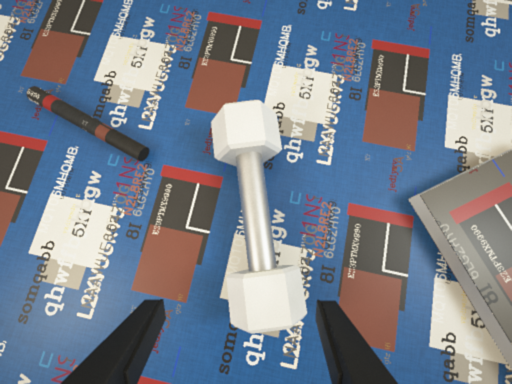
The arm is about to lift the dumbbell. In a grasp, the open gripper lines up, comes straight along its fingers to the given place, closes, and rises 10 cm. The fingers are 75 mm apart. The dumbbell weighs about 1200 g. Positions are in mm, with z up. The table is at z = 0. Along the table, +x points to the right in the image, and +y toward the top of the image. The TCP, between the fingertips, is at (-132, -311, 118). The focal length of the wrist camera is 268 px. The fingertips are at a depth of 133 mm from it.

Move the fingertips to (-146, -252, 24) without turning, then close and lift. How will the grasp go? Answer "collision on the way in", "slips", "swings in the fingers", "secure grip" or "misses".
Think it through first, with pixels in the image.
Open fingertips: (190, 213) and (275, 213)
Their height above the table: 24 mm
Way in: clear.
The fingers overlap it by 20 mm from their tips.
Width at the pads: 23 mm
Once gripped, the pads press on it head-on.
Weight: about 1200 g
Center of mass: (255, 210)
The pads can hold that.
Answer: secure grip
